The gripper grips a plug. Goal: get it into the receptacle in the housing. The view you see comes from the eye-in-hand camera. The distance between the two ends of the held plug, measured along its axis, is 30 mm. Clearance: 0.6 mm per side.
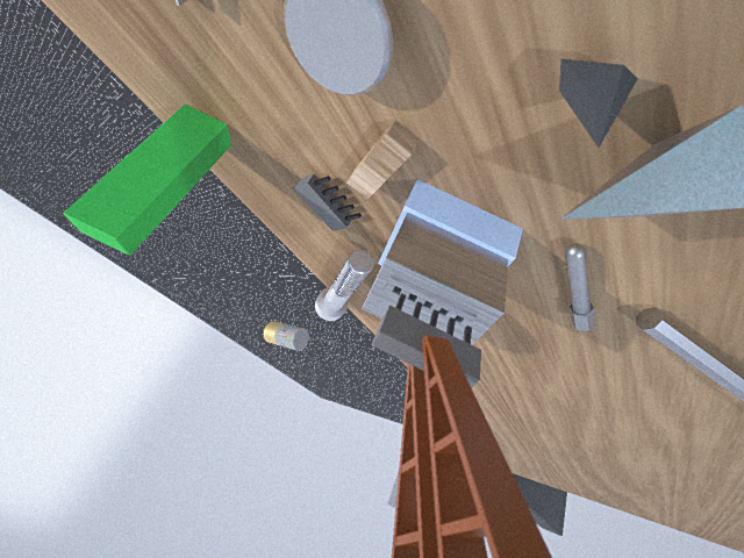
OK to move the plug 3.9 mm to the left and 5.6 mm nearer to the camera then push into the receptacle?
No. That move goes the wrong way. Swing the plug's back end 6° further from the camera, pivoting on its leading end. Shift the plug 3.9 mm to the left and 5.6 mm further from the camera. Then guide it straight in.

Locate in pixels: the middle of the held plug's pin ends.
(435, 311)

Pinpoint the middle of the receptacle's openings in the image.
(428, 305)

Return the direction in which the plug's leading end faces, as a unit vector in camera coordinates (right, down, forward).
[0.28, -0.57, 0.77]

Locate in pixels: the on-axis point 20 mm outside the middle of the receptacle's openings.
(419, 337)

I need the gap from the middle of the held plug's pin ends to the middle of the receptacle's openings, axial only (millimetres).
8.1 mm

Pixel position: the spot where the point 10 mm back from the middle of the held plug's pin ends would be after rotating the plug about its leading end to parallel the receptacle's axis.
(431, 328)

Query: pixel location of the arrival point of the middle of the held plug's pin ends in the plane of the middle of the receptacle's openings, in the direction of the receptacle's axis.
(438, 299)
